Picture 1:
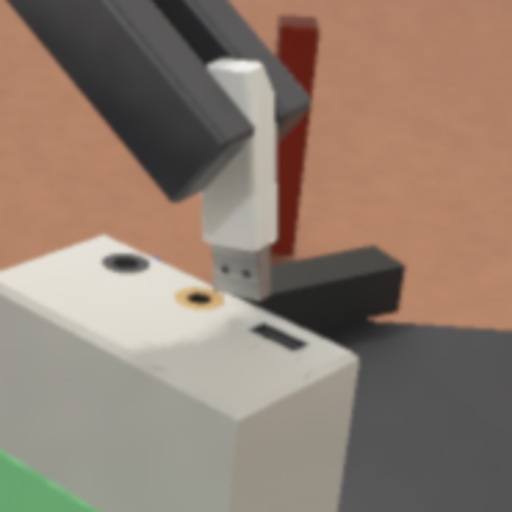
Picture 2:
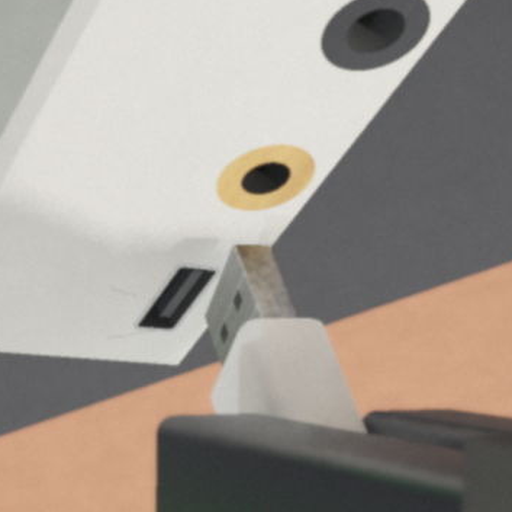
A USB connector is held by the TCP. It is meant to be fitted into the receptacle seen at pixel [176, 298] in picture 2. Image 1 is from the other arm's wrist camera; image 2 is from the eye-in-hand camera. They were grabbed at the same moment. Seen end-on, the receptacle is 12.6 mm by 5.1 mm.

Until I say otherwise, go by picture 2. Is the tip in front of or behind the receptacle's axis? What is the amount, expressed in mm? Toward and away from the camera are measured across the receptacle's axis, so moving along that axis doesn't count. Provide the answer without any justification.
9 mm in front
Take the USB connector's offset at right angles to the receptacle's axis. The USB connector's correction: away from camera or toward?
Away from the camera.
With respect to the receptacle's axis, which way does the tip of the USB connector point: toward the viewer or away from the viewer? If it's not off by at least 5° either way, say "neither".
away
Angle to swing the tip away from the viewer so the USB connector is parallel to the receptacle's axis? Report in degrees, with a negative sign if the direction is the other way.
-7
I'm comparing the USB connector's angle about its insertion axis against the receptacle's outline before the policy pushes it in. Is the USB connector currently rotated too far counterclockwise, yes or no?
Yes.
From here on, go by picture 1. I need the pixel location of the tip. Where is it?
x=242, y=293
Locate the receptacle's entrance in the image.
x=278, y=336
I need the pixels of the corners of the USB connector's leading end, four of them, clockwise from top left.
x=213, y=291, x=224, y=284, x=271, y=294, x=260, y=301
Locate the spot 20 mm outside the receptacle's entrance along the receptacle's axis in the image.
x=288, y=251
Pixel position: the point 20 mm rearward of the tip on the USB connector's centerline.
x=239, y=204
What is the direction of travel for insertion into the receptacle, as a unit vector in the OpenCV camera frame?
[-0.08, 0.87, 0.48]
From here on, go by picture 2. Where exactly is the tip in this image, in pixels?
x=235, y=280
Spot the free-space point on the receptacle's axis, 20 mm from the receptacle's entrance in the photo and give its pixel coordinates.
x=212, y=440
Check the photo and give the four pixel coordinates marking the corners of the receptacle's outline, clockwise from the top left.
x=180, y=266, x=217, y=270, x=172, y=329, x=136, y=326
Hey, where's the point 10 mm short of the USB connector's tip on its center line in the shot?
x=260, y=345
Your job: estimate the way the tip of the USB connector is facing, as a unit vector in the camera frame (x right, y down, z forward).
[-0.25, -0.77, 0.59]
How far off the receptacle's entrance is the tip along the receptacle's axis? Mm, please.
6 mm
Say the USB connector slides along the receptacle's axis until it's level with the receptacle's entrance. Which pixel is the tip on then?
x=224, y=241
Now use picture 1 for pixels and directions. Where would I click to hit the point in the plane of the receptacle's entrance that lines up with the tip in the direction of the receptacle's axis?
x=239, y=316
